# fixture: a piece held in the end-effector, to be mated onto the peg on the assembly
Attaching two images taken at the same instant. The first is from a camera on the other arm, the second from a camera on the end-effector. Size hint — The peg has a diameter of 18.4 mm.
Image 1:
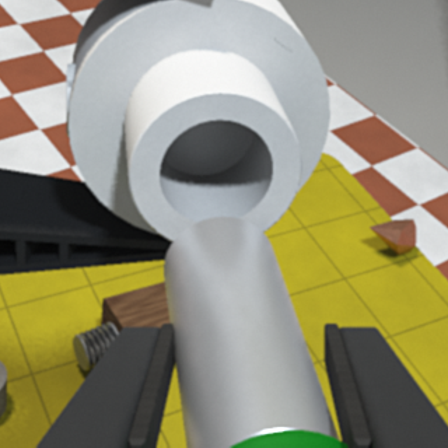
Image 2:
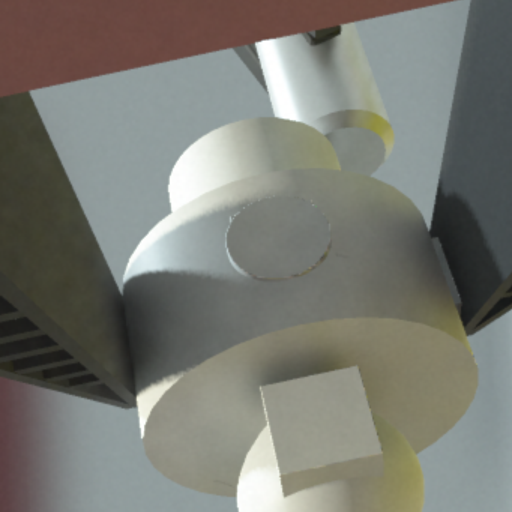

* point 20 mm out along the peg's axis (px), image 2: [372, 250]
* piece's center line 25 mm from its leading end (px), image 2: [282, 298]
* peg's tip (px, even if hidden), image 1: [218, 260]
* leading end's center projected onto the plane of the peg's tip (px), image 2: [252, 175]
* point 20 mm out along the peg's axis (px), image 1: [204, 202]
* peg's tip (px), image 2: [343, 158]
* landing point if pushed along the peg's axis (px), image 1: [217, 175]
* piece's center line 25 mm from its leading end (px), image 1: [199, 113]
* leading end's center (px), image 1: [216, 172]
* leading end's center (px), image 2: [253, 179]
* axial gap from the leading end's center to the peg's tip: 1.0 mm
